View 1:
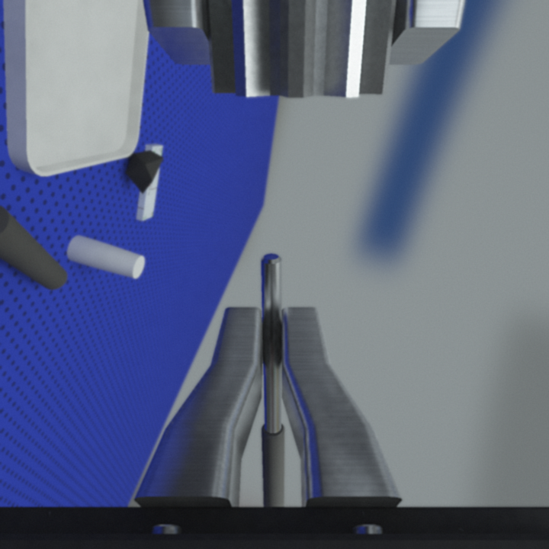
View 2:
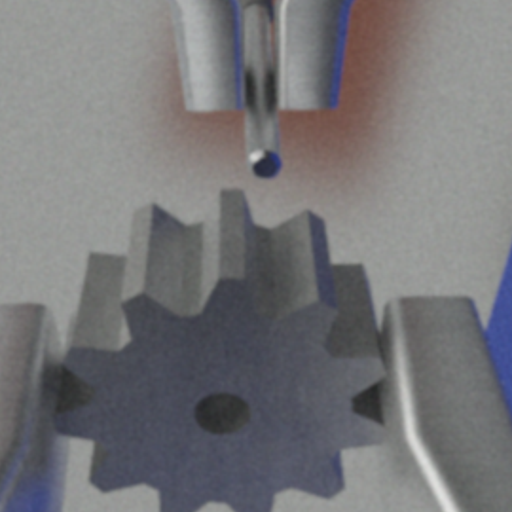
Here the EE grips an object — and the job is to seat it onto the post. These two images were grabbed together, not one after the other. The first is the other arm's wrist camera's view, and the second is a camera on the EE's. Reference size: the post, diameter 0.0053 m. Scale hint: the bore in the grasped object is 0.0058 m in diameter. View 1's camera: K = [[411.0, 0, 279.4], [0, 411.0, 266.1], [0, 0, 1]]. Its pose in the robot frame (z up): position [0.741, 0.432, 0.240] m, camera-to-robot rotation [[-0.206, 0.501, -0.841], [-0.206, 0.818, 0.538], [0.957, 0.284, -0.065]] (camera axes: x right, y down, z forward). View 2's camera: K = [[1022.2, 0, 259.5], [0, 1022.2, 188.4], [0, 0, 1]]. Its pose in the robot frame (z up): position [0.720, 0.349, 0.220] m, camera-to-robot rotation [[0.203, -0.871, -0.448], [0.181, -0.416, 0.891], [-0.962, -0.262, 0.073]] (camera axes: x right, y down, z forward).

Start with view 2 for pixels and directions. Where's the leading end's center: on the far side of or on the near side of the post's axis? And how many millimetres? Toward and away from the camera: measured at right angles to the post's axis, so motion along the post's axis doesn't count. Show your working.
View 2: leading end at [223, 315], post at [264, 167]
View 1: leading end at [298, 90], post at [271, 256]
Let g be the gap along the axis, d the offset away from view 2's camera, and s the offset to the right in view 2
s ≈ -5.9 mm
In view 2 it looks 16.7 mm out along the axis: 0.51 g + 0.86 d + 0.03 s = 16.7
In view 1 it looks 32.9 mm out along the axis: 0.91 g + 0.42 d = 32.9
Solving: g = 37.3 mm, d = -2.5 mm
Answer: Near side, 2.5 mm
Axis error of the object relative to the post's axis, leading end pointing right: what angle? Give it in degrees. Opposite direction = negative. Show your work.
Leading end at [223, 315]
10 mm back along its center line: [222, 374]
If it were straight, that would be at [222, 375]
The difference has a component of 0.0 px left
At about 9.36 px/mm, that's 0.0 / 9.36 = 0.0 mm
Its back end leans asin(0.0 / 10) = 0° that way
Answer: 0
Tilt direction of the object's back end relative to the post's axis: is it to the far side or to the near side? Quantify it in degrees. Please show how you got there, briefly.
Leading end at [223, 315]
10 mm back along its center line: [222, 374]
If it were straight, that would be at [222, 375]
The difference has a component of 0.3 px to the near side
At about 7.05 px/mm, that's 0.3 / 7.05 = 0.0 mm
Its back end leans asin(0.0 / 10) = 0° that way
Answer: 0°
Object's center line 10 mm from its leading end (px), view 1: [300, 33]
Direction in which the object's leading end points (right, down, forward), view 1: [0.00, 0.89, 0.45]
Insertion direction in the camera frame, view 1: [0.00, 0.90, 0.45]
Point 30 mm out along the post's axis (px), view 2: [272, 292]
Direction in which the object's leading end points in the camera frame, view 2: [-0.03, -0.52, 0.85]
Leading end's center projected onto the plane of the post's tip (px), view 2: [224, 153]
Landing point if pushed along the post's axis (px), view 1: [295, 261]
